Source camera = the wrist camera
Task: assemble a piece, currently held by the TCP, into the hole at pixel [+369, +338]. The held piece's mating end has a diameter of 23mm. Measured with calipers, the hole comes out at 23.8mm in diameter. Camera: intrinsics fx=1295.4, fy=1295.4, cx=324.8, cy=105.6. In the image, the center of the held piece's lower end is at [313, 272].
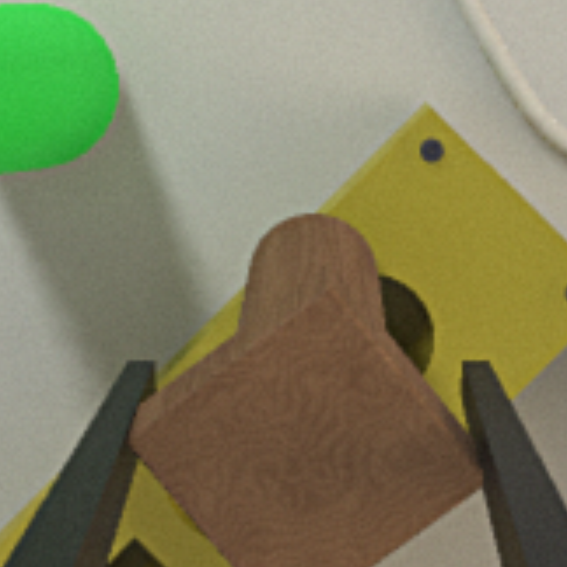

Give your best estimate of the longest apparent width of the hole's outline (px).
131
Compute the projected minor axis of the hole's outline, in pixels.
129
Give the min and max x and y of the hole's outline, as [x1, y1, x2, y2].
[304, 273, 434, 402]
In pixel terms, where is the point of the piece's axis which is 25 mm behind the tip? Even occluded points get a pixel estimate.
[311, 319]
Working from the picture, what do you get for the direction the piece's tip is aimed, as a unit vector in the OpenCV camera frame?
[0.00, -0.17, 0.99]
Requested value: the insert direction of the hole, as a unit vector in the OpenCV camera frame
[0.05, -0.04, 1.00]
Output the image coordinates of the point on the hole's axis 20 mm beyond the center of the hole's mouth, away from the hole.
[367, 364]
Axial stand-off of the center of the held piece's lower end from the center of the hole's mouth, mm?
Hard to tell from nearly end-on: probably 0 to 20 mm. A look from the side would help.
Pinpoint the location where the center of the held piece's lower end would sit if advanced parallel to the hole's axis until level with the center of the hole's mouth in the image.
[314, 269]
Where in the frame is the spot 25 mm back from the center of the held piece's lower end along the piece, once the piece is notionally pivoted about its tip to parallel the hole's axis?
[304, 298]
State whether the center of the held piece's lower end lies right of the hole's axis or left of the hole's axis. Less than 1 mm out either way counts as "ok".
left
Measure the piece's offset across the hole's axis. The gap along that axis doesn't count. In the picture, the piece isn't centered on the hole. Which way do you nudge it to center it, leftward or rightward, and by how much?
Rightward, 10 mm
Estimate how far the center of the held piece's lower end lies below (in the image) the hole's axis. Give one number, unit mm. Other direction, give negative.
-12
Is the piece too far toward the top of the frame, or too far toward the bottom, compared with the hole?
Too far toward the top
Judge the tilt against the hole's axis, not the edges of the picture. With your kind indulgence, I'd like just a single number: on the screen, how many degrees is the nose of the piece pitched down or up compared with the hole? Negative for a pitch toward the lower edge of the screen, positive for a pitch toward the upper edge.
+8°
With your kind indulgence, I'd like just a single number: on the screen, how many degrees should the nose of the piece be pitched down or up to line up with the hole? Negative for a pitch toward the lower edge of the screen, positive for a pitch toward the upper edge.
-8°
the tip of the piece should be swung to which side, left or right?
right
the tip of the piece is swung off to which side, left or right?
left
